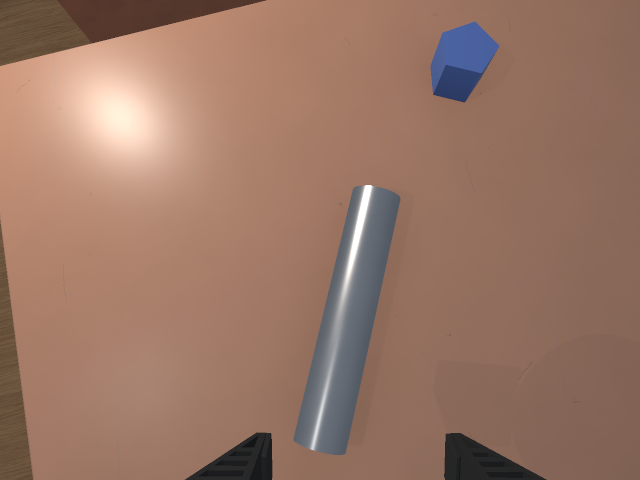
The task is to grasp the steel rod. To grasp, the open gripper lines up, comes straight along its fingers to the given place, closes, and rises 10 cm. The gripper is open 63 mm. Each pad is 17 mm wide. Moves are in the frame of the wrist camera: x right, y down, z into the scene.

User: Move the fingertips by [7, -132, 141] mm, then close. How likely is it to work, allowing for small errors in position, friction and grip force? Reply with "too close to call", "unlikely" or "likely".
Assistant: unlikely

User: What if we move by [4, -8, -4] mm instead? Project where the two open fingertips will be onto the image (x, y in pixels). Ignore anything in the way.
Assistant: [282, 437] and [459, 437]

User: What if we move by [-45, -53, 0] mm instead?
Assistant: [149, 311] and [320, 310]
